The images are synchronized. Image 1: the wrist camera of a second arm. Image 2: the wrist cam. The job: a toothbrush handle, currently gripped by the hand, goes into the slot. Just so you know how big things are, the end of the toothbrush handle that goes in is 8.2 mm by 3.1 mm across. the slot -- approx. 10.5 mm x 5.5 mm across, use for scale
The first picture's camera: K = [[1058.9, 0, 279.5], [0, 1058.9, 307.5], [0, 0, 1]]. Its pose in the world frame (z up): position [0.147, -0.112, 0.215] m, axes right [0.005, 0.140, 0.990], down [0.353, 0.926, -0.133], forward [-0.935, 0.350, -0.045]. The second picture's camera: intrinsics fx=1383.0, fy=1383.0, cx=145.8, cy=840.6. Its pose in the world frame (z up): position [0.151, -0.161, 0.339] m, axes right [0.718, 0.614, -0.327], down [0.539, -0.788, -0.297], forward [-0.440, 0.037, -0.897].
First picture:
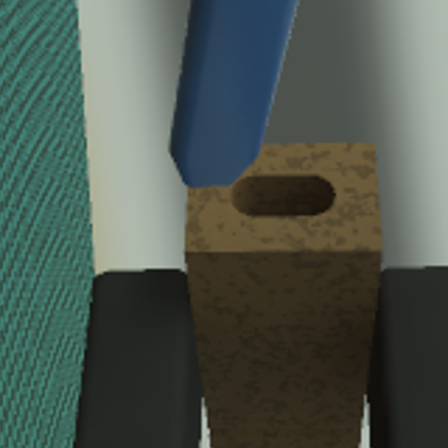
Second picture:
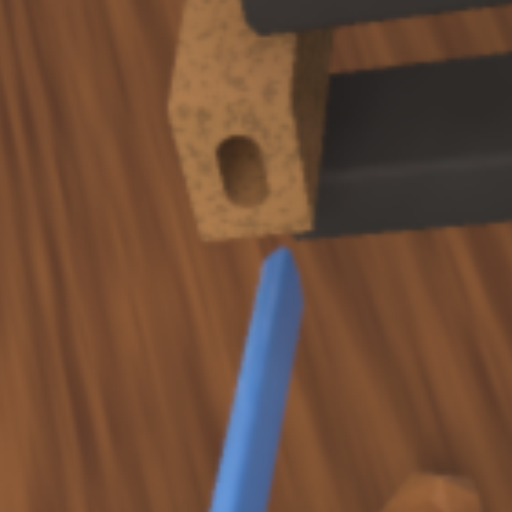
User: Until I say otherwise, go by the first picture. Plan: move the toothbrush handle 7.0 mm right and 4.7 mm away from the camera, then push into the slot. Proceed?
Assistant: Not yet. Swing the toothbrush handle's tail end 11° left, pivoting on its leading end. Roll it 12° clockwise, as seen from its tail end. Then make that move, and push it straight in.

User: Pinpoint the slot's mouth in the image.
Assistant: (282, 195)

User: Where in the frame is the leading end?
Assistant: (208, 178)

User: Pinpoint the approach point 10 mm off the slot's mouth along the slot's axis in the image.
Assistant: (282, 123)

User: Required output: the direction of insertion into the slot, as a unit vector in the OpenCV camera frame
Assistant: [0.01, 0.57, 0.82]

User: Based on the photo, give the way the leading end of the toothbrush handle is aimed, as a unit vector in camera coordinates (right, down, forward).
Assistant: [-0.19, 0.56, 0.81]

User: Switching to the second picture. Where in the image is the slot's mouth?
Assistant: (242, 172)

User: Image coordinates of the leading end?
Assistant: (287, 265)

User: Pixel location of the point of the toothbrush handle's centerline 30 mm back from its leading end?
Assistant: (254, 431)

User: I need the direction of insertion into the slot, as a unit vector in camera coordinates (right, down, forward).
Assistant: [0.13, -0.92, 0.37]

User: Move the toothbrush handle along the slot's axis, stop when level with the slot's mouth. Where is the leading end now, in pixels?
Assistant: (293, 213)

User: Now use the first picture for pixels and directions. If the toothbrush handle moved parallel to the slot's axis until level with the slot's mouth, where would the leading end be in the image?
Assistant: (214, 235)

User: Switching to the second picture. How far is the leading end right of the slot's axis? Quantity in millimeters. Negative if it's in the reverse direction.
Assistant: 6.6

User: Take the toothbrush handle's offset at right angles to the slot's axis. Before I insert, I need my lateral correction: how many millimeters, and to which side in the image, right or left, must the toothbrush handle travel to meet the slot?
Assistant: 6.6 mm, left

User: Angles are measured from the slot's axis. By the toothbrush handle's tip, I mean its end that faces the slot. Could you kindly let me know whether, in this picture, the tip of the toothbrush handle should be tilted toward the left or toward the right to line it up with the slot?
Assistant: The tip should be tilted toward the left.

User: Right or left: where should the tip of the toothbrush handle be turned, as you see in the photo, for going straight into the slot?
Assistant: left
